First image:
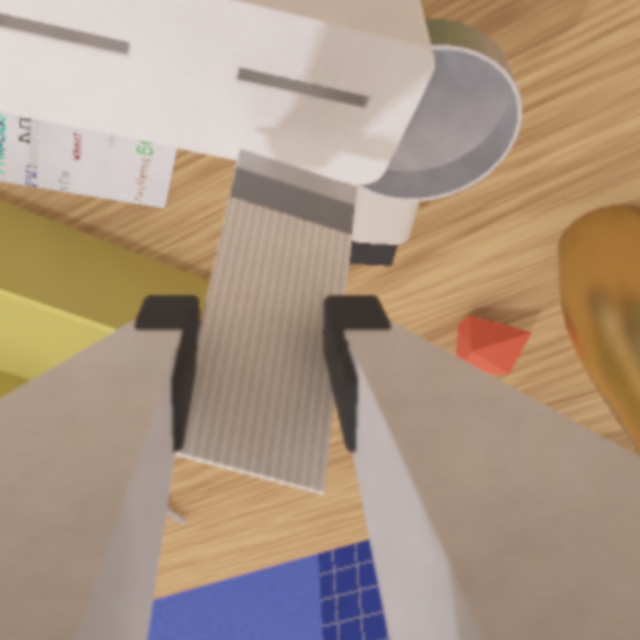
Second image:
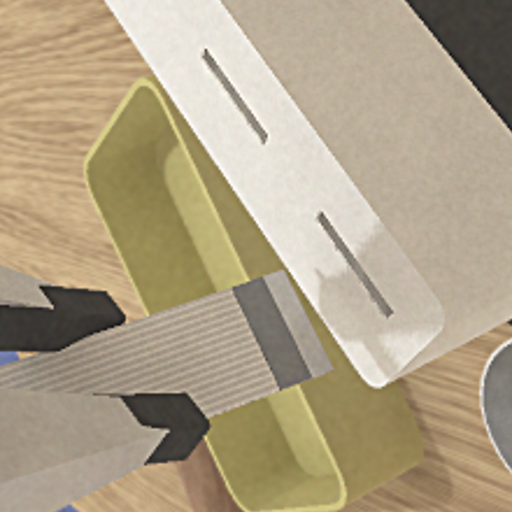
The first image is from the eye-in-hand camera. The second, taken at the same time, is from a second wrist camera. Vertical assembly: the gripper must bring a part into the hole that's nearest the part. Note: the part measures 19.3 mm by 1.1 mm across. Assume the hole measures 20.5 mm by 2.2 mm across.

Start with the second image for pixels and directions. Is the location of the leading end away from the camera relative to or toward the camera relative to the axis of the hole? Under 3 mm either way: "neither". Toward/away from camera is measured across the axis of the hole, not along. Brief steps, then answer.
The second image: leading end at (307,319), hole at (353,264)
The first image: leading end at (298,170), hole at (303,89)
Let g be the gap along the axis, d the offset away from the second image's camera, and s the offset downward in the second image
s ≈ 5.1 mm
In the second image it looks 10.4 mm out along the axis: 0.81 g + 0.59 d - 0.01 s = 10.4
In the first image it looks -1.6 mm across the axis (right is positive): -0.61 d + 0.79 s = -1.6
Solving: g = 6.2 mm, d = 9.2 mm
So: Away
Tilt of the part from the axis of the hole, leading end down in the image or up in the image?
Down
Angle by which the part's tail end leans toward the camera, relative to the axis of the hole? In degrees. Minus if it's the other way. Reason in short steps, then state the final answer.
If it were straight, the part would be seen about 58° from end-on
It's seen about 66° from end-on
Its tail end leans 66 - 58 = 8° away from the camera, so its leading end points toward the camera
So: -8
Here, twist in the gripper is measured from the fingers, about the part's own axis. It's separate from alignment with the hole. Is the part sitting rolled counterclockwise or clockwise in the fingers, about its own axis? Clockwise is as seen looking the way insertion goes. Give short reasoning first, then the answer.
Across its leading end, its midline runs from (282,270) to (332,370)
Square in the fingers, that would run from (279,280) to (337,362)
So it's rolled about 17° clockwise
So: Clockwise
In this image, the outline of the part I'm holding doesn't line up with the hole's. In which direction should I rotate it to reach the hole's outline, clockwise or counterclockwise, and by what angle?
Counterclockwise, 2°.
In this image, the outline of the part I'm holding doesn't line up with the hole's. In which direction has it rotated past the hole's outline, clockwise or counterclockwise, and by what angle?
Clockwise, 2°.
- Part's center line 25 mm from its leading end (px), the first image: (277,296)
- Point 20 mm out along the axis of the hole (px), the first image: (309,176)
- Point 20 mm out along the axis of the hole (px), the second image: (253,309)
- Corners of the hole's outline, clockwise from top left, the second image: (320,211), (392,312), (386,319), (315,219)
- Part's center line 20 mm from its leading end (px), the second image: (199,358)
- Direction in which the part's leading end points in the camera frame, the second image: [0.91, -0.33, 0.25]
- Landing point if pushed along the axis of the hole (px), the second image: (335,306)
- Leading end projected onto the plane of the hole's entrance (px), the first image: (297,144)
